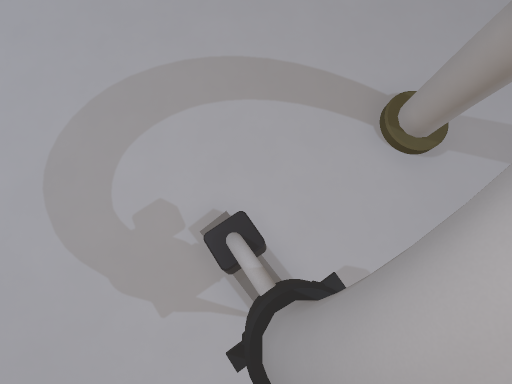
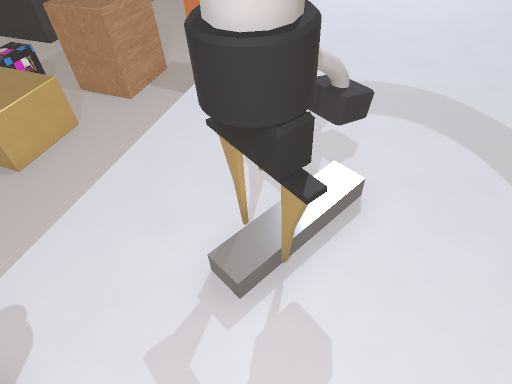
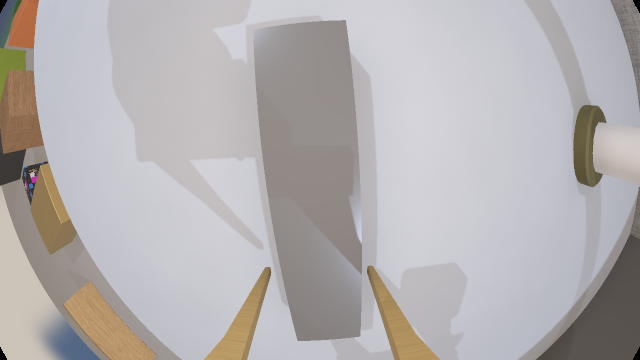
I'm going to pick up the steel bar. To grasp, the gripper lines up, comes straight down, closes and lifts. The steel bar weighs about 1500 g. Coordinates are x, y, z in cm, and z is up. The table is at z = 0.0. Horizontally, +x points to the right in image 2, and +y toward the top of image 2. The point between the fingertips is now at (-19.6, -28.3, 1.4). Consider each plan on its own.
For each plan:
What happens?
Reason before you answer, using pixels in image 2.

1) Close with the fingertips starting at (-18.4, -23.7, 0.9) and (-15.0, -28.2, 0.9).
Open fingertips: (275, 208) and (312, 241)
Their height above the table: 0.9 cm
Way in: clear.
The fingers overlap it by 1.7 cm from their tips.
Width at the pads: 4.1 cm
Once gripped, the pads press on it about 5° from head-on.
Weight: about 1500 g
Center of mass: (292, 221), 0.1 cm horizontally from the middle of where it's gripped
The pads can hold that.
Answer: It's held firmly, and lifts cleanly.

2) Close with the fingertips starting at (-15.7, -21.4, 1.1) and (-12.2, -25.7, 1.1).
Open fingertips: (298, 190) and (338, 219)
Their height above the table: 1.1 cm
Way in: clear.
The fingers overlap it by 1.4 cm from their tips.
Width at the pads: 4.1 cm
Once gripped, the pads press on it head-on.
Weight: about 1500 g
Center of mass: (292, 221), 3.7 cm horizontally from the middle of where it's gripped
That's more twist than the pads can resist.
Answer: It swings in the fingers, since they grip too far from its center of mass.

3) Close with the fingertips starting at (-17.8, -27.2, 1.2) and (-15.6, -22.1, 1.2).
Open fingertips: (282, 232) and (301, 194)
Their height above the table: 1.2 cm
Way in: a finger hits the steel bar at (300, 185).
Answer: A finger hits the steel bar on the way in.

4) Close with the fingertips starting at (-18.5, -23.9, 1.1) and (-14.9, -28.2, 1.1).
Open fingertips: (274, 208) and (313, 240)
Their height above the table: 1.1 cm
Way in: clear.
The fingers overlap it by 1.5 cm from their tips.
Width at the pads: 4.1 cm
Once gripped, the pads press on it head-on.
Weight: about 1500 g
Center of mass: (292, 221), 0.1 cm horizontally from the middle of where it's gripped
The pads can hold that.
Answer: It's held firmly, and lifts cleanly.
